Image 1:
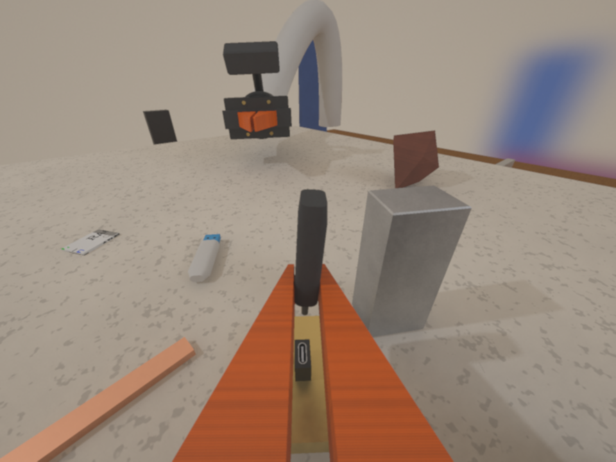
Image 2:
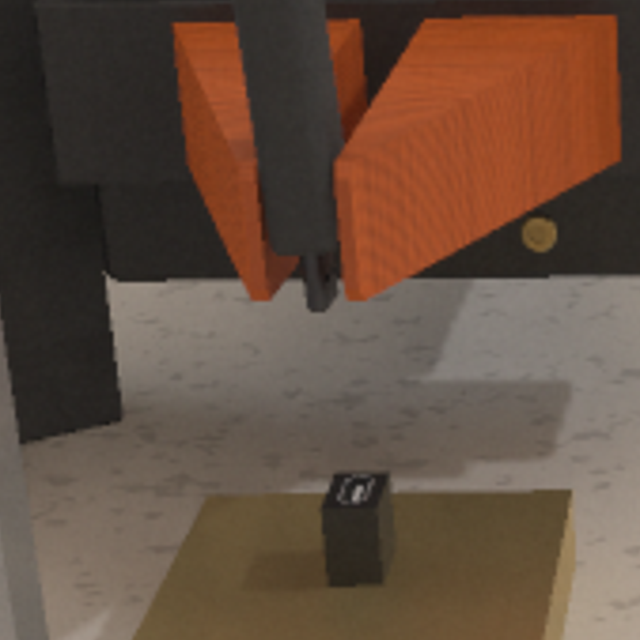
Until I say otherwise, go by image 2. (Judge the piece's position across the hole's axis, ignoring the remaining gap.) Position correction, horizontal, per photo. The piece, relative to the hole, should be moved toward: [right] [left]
Right

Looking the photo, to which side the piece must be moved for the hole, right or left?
Right

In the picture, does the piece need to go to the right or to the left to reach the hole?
It needs to go to the right.

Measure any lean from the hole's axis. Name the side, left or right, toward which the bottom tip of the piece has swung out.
right

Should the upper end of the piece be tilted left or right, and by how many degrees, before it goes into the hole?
Right, 3.3 degrees

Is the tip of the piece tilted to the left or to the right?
The tip is tilted to the right.

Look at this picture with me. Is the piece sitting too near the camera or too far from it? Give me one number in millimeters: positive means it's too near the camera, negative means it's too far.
+4 mm

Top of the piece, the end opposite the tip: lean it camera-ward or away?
Camera-ward

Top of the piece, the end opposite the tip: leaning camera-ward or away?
Away
